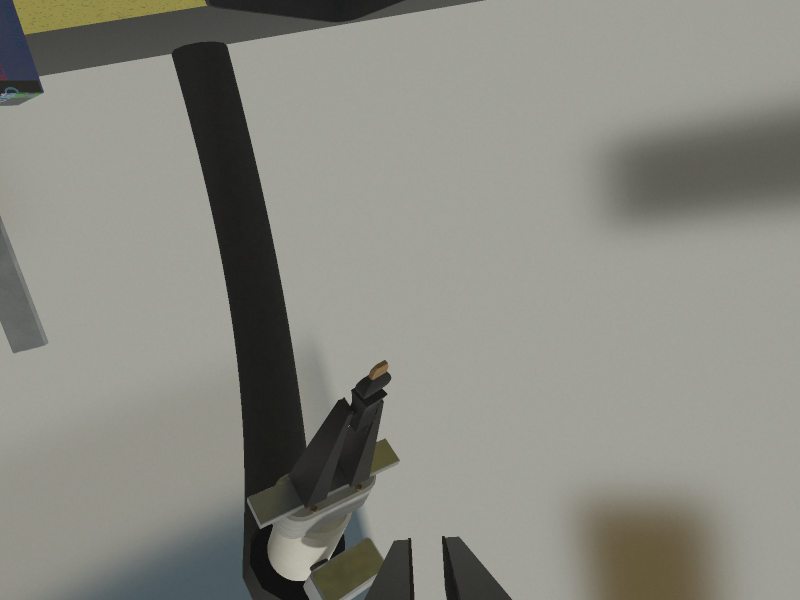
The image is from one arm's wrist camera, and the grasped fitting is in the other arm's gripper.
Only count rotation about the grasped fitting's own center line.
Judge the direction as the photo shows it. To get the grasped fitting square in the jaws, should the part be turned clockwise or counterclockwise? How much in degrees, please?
Clockwise, 11 degrees
